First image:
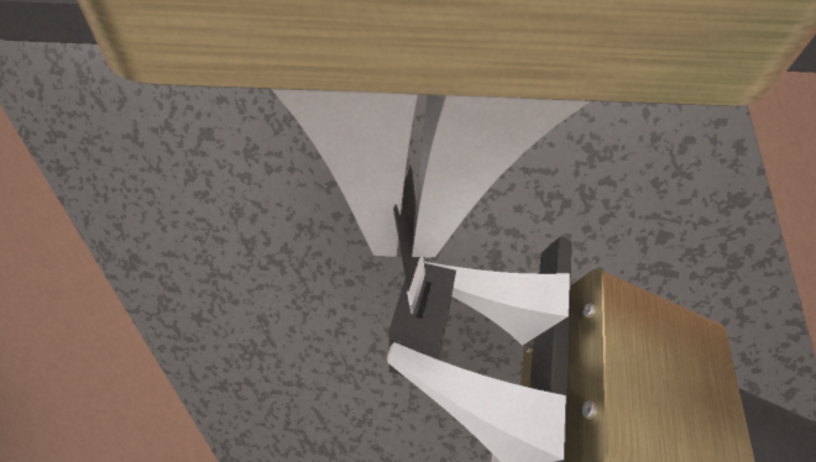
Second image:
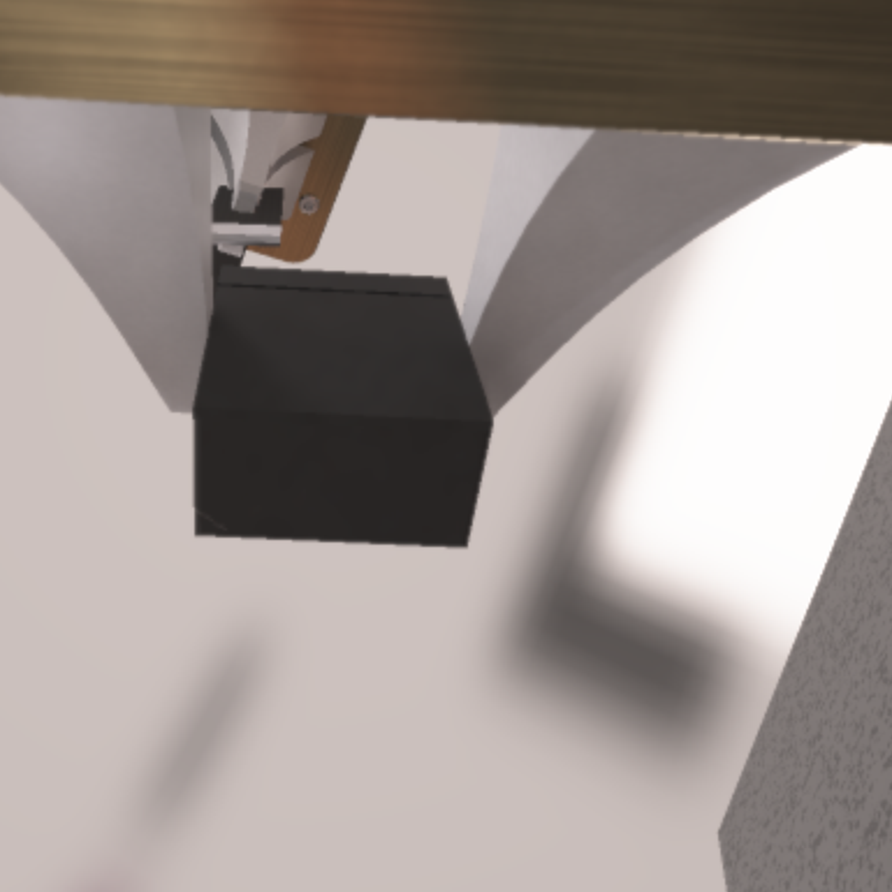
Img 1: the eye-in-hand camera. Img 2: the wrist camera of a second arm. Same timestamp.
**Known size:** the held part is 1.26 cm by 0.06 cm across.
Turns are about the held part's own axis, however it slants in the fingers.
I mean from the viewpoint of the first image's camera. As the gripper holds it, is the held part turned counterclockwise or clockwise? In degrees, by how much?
clockwise, 16.4°
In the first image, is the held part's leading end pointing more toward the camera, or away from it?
away
